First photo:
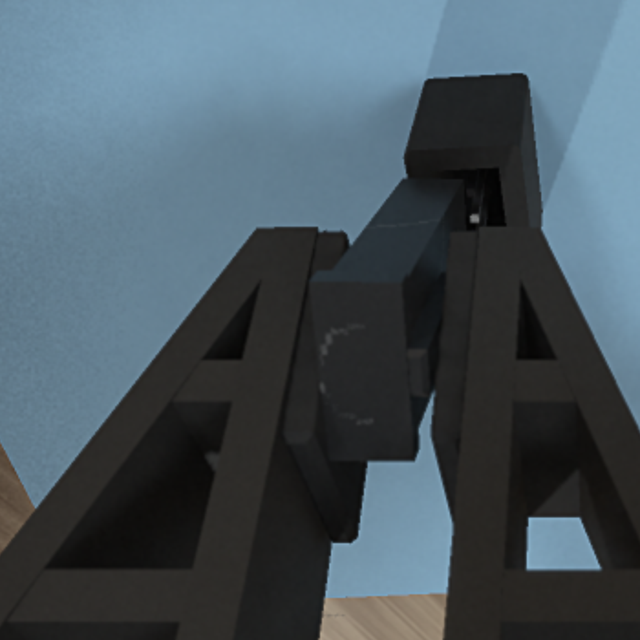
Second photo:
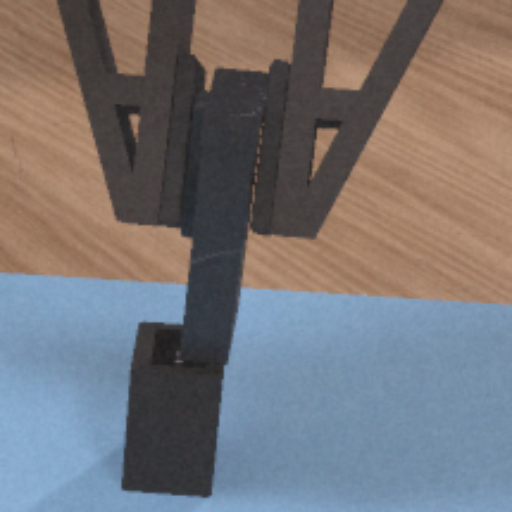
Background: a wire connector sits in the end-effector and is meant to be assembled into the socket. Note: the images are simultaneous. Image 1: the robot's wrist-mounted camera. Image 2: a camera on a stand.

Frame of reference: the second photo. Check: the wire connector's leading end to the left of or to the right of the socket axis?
Right

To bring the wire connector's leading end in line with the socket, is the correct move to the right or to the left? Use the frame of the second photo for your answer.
Left

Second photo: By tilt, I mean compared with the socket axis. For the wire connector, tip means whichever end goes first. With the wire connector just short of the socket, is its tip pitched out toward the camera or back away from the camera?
Back away from the camera

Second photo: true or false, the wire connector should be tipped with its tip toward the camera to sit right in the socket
true

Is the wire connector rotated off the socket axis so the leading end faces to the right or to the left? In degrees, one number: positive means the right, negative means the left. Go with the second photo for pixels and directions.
-1
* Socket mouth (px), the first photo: (473, 227)
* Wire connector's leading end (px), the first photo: (437, 239)
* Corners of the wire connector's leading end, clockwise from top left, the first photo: (403, 177), (464, 178), (469, 298), (411, 297)
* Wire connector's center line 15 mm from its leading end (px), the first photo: (403, 301)
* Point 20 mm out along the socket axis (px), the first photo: (449, 376)
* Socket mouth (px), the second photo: (179, 347)
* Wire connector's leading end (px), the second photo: (208, 336)
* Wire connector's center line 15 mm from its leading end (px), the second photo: (223, 214)
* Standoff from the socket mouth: 1.5 mm
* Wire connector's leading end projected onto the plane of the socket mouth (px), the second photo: (207, 349)
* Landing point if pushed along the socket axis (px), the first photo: (439, 230)

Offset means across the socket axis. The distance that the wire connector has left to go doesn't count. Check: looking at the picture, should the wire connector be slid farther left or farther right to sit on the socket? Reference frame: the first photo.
Farther right
